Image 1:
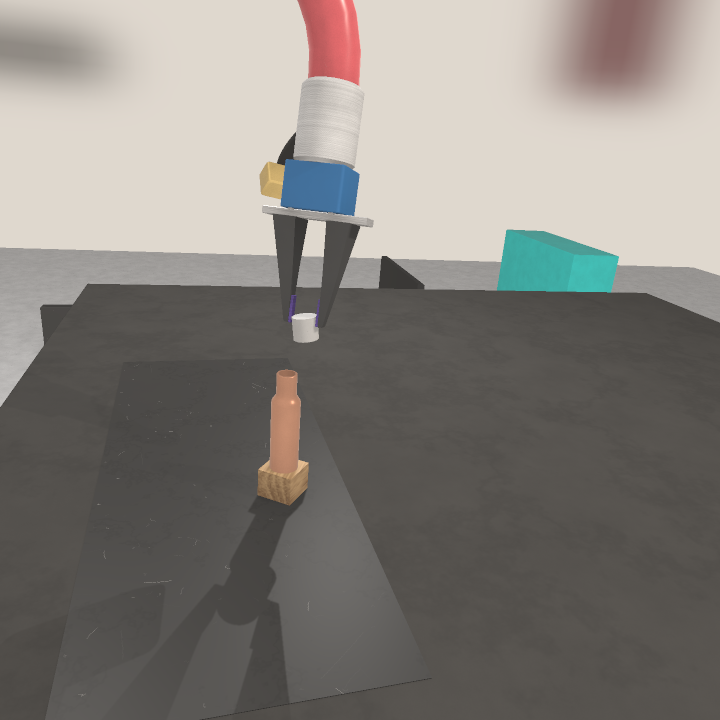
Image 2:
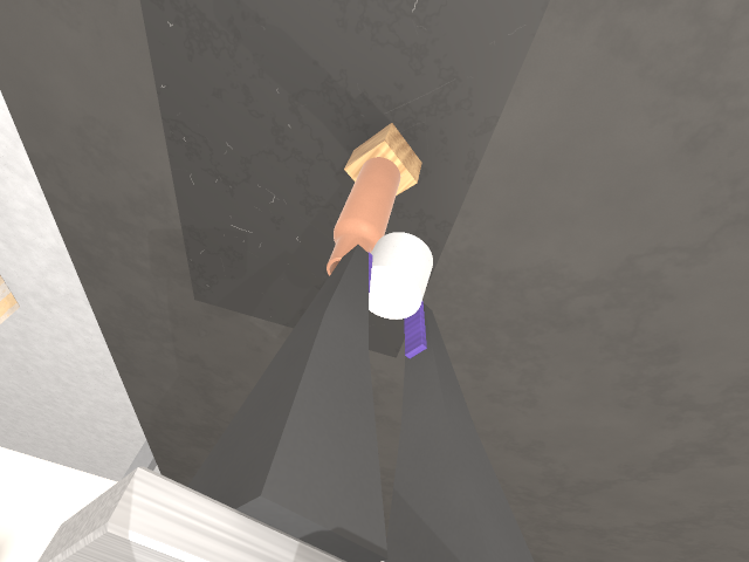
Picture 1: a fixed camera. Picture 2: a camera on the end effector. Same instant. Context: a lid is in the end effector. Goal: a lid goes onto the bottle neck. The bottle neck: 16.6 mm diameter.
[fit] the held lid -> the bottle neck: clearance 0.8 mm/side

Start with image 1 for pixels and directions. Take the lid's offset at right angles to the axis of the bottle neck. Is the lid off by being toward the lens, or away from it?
Away from the lens, 35 mm.
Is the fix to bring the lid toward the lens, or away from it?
Toward the lens, 35 mm.
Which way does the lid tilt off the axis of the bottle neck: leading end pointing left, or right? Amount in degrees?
Right, 7°
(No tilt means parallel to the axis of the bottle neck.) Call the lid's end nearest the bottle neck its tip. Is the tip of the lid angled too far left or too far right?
Too far right
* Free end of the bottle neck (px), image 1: x=287, y=373
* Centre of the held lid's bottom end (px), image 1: x=306, y=339
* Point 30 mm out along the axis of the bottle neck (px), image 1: x=288, y=337
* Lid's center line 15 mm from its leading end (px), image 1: x=304, y=321
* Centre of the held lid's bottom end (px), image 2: x=402, y=258
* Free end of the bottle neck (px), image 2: x=344, y=272
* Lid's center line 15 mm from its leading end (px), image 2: x=391, y=284
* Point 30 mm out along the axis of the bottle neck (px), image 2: x=325, y=324
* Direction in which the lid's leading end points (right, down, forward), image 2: [0.29, -0.59, 0.76]
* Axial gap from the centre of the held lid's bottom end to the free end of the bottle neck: 17 mm
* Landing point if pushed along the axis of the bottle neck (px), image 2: x=409, y=228
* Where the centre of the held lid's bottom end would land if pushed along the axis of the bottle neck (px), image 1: x=305, y=358
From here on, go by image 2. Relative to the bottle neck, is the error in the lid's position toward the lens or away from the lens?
Toward the lens
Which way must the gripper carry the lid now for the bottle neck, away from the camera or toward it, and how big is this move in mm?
Away from the camera, 33 mm.
